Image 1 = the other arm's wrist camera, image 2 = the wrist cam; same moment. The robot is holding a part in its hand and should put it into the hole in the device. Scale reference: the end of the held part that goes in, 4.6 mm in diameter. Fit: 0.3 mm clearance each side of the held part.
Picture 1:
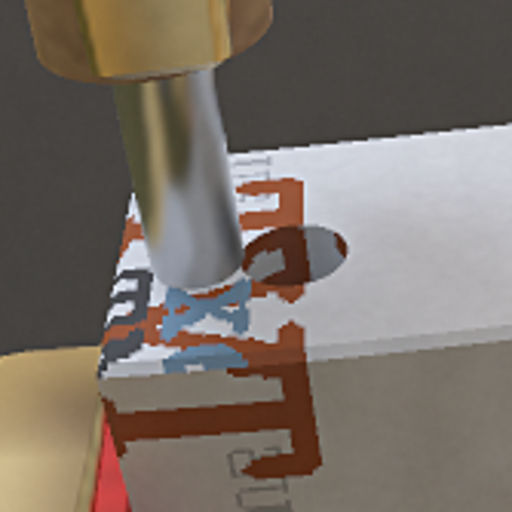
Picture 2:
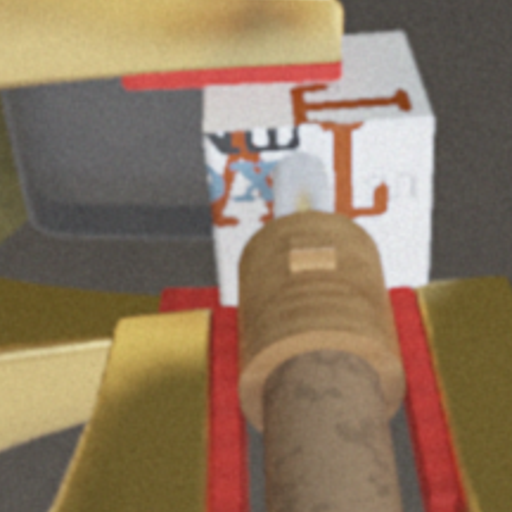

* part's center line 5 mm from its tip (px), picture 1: [180, 173]
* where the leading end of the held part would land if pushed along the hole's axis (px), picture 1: [198, 265]
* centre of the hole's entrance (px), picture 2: [304, 217]
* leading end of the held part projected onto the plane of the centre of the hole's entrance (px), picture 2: [300, 172]
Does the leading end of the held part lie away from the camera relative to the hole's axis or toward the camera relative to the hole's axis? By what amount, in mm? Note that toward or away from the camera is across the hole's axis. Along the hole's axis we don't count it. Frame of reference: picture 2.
toward, 5 mm
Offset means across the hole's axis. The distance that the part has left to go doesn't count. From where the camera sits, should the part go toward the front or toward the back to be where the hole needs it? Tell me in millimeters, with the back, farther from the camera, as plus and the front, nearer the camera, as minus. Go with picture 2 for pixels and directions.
+5 mm
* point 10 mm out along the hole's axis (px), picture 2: [313, 294]
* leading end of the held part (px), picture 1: [198, 262]
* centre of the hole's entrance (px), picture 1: [293, 254]
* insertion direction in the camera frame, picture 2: [-0.04, -0.46, 0.89]
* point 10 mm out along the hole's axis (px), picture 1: [266, 66]
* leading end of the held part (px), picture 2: [300, 173]
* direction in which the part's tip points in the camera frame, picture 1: [0.11, 0.90, 0.42]
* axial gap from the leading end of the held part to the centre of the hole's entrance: 0 mm
